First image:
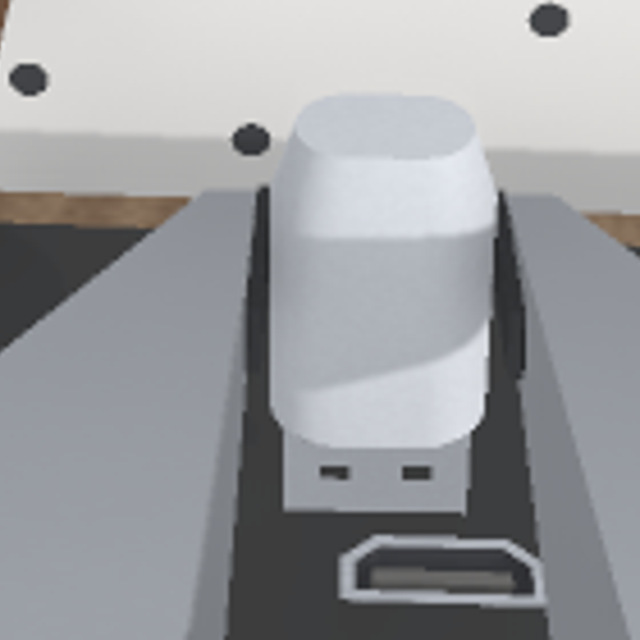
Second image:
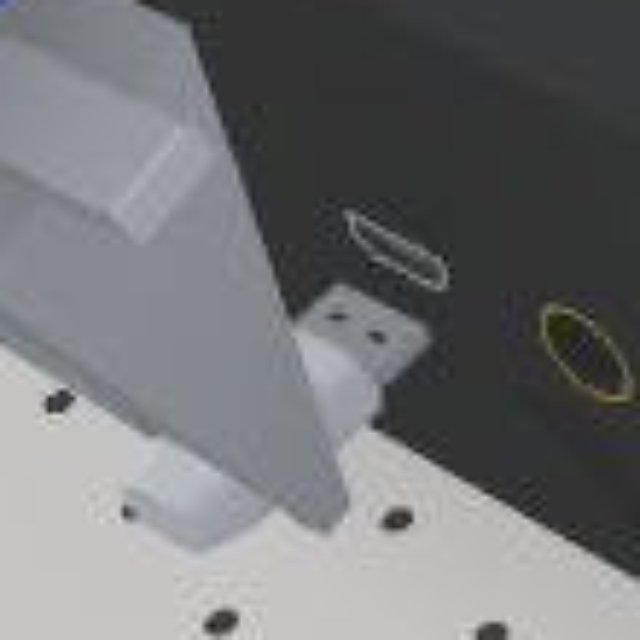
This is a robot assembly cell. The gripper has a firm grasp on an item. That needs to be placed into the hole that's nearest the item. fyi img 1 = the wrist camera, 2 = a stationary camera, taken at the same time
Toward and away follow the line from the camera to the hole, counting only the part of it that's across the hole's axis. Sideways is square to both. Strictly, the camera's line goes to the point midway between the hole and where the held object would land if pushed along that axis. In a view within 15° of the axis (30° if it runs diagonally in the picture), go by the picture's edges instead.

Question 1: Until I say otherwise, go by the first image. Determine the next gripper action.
Move the item 5.9 mm right. Then push it straight in.
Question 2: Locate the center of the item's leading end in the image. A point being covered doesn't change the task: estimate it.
(374, 492)
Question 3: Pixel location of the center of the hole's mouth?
(443, 570)
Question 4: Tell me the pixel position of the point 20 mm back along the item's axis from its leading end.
(380, 292)
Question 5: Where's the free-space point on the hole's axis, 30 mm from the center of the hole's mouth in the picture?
(471, 276)
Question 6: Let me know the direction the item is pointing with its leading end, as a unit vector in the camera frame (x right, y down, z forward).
[-0.01, 0.86, 0.50]
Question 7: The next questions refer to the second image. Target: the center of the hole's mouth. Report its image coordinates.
(399, 254)
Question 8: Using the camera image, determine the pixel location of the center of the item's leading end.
(387, 316)
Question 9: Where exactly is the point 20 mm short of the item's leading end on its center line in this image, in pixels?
(262, 430)
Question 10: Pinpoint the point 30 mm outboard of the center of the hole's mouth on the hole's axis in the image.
(206, 416)
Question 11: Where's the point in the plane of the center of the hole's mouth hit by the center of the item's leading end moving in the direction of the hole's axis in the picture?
(435, 276)
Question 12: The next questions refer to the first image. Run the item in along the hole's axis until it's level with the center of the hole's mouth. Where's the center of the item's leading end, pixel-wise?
(369, 562)
